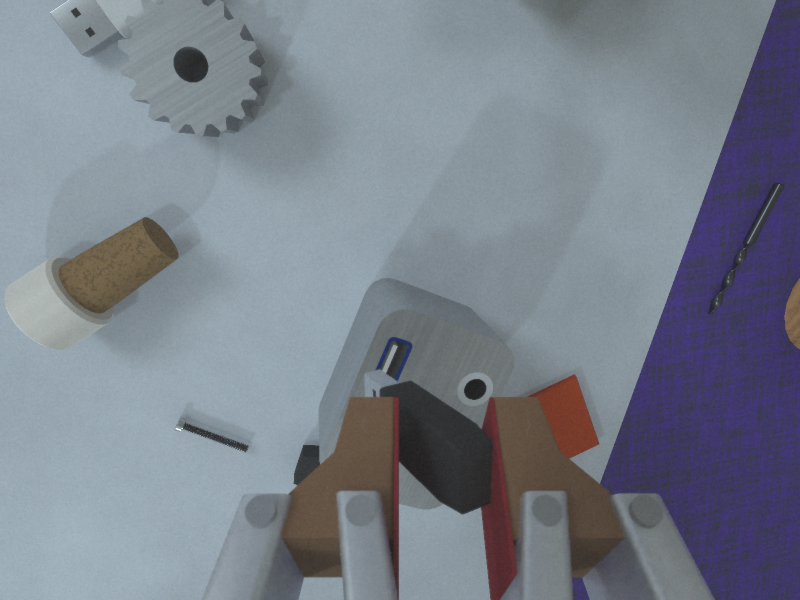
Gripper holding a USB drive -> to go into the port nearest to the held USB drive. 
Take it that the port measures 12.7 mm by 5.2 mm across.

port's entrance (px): (392,362)
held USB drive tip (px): (373,393)
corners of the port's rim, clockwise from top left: (392,340), (409,345), (392,384), (375,378)
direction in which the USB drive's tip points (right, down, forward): [-0.48, -0.20, 0.86]
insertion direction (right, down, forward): [-0.16, -0.29, 0.94]
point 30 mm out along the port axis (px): (411,414)
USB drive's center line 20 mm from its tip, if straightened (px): (383,437)
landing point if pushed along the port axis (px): (364,360)
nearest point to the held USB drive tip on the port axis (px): (404,395)
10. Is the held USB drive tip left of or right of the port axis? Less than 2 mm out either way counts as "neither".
left
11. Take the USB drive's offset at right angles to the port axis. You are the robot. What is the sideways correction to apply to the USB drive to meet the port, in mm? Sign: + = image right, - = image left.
+7.3 mm
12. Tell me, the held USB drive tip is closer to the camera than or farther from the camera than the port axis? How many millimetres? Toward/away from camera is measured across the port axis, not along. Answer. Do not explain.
3.1 mm closer
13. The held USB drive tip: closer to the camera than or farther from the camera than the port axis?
closer
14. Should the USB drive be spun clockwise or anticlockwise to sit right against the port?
clockwise
